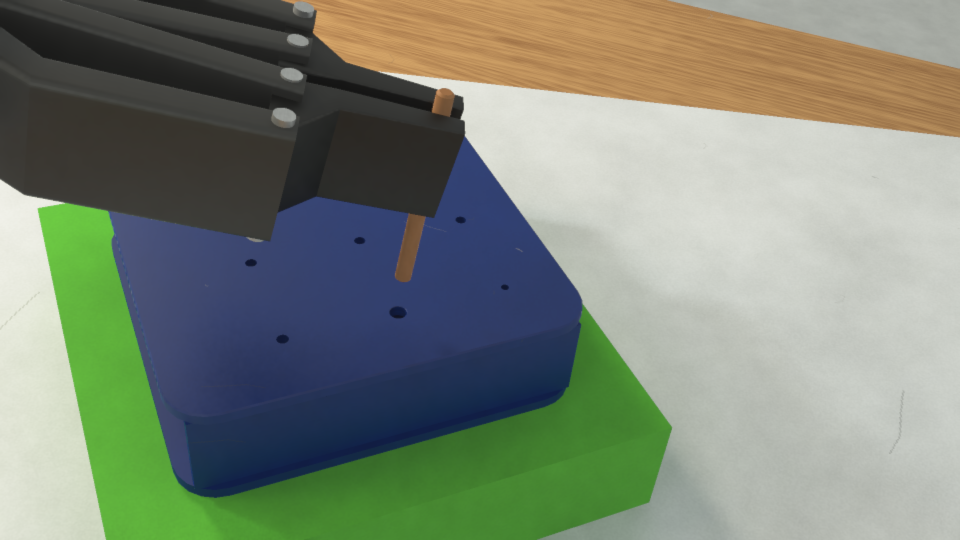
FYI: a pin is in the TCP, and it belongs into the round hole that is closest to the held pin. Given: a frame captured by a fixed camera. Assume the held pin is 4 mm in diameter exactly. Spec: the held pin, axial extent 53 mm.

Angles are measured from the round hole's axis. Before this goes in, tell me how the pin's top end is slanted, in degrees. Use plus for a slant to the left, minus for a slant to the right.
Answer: -8°

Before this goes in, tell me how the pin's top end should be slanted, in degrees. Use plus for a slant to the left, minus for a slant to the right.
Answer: +8°

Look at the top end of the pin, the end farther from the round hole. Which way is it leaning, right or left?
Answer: Right

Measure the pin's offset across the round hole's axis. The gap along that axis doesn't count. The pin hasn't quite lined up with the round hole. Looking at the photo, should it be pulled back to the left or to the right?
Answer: It should be pulled back to the left.
